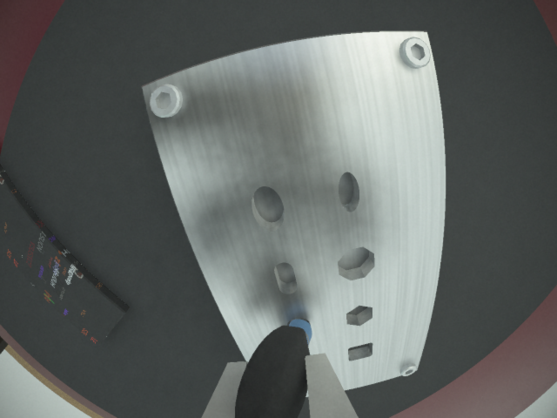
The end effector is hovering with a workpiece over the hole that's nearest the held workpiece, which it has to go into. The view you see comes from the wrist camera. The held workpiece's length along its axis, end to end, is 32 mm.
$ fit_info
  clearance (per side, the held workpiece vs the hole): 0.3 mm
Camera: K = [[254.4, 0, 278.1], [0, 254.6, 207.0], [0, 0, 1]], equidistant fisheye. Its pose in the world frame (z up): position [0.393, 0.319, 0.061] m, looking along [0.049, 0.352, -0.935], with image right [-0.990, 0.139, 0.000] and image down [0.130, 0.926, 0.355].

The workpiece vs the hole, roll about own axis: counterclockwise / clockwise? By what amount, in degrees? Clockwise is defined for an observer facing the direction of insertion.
Clockwise, 2°

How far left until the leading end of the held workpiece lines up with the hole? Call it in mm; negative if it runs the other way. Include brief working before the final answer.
Leading end at (301, 328), hole at (299, 328)
Gap along the axis ≈ 1.2 mm
Pushed straight in, it lands at (301, 325)
Its miss has a component of 2.2 px right
Scale that way ≈ 3.5 px/mm
Offset = 2.2 / 3.5 = 0.6 mm
Answer: 0.6

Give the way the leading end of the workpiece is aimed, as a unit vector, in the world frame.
[-0.35, -0.04, -0.94]

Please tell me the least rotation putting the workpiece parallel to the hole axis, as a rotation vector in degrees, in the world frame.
[2, -21, 0]

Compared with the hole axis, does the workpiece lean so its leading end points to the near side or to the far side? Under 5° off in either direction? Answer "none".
none

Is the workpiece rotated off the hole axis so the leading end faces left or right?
Right

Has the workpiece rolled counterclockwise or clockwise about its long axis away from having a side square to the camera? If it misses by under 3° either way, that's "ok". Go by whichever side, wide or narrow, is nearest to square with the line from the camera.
Counterclockwise

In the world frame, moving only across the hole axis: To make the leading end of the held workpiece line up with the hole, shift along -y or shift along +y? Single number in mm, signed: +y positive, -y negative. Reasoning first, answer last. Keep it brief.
Move right ≈ -0.6 mm, along [-1.00, 0.03, 0.00]
Move to the far side ≈ 1.3 mm, along [0.03, 1.00, 0.00]
y: -0.6 × 0.03 + 1.3 × 1.0 = 1.3 mm
Answer: 1.3

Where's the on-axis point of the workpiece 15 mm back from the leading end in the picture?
(283, 372)

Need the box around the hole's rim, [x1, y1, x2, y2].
[286, 317, 311, 338]

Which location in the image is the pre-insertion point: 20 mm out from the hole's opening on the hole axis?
(304, 387)

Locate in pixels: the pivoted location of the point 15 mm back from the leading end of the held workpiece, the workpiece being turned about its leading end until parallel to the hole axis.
(305, 372)
